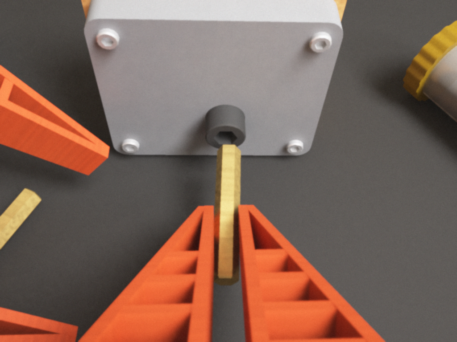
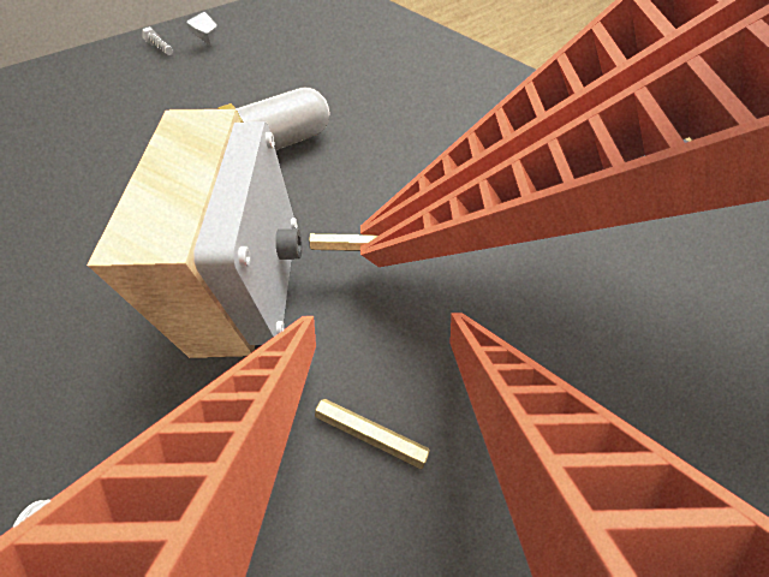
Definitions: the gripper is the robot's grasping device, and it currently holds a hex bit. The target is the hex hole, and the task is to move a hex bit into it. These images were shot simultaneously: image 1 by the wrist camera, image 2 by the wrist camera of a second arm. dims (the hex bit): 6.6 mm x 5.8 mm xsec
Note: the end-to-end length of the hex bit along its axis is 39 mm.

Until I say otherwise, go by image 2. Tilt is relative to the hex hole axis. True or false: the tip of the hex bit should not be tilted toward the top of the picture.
True
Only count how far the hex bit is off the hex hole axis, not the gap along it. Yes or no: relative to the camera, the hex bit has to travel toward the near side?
Yes
